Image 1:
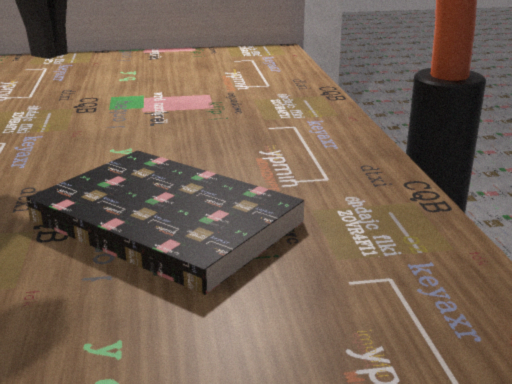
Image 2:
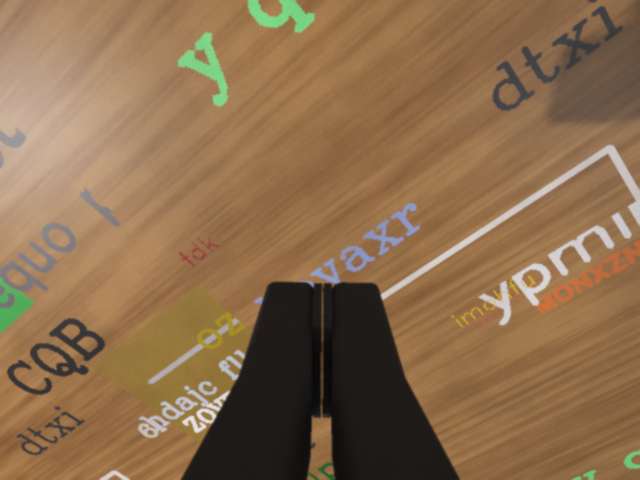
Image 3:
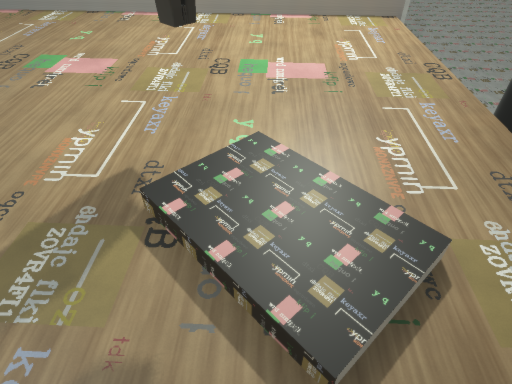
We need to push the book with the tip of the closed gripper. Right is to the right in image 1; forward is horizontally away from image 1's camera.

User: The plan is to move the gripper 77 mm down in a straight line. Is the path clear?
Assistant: Yes.
